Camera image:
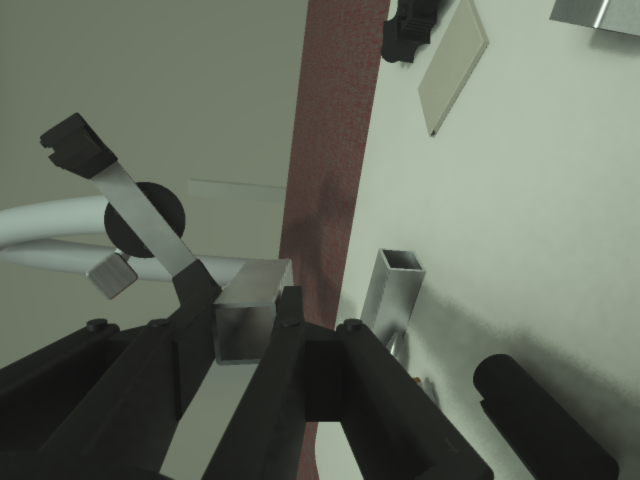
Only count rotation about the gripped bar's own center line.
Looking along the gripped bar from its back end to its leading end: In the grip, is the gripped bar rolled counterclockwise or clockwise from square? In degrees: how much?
counterclockwise, 4 degrees
